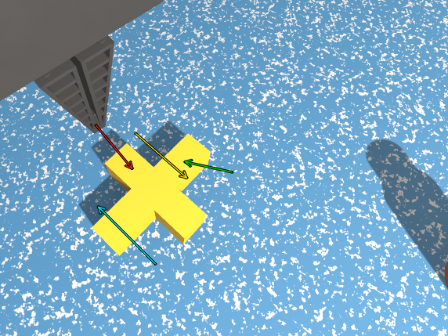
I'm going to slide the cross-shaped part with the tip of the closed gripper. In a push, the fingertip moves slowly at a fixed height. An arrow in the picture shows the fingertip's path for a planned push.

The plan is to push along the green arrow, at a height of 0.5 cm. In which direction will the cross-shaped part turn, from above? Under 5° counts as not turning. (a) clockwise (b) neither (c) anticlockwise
c
